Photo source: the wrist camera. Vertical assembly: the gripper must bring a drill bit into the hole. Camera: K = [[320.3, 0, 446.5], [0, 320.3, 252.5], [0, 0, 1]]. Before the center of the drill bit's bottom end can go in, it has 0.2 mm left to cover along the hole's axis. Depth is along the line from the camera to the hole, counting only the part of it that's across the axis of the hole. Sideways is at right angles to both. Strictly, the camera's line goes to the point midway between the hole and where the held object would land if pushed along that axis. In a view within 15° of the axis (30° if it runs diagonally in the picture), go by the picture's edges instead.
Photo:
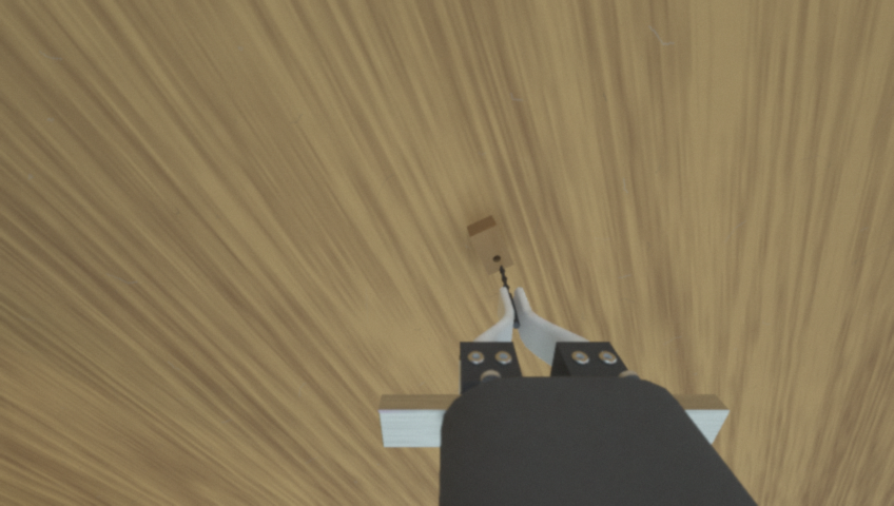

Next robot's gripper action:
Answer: Swing the drill bit's rear end 5 degrees right and 5 degrees farther from the camera, pivoting on its leading end. Move the drill bit 0.6 mm left and 6.0 mm closer to the camera. Then slide it straight in.
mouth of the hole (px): (496, 258)
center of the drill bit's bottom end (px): (501, 267)
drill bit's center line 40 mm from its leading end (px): (512, 311)
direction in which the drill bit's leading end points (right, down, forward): [0.04, -0.43, 0.90]
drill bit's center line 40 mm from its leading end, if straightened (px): (522, 314)
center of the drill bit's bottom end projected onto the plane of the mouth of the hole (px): (501, 267)
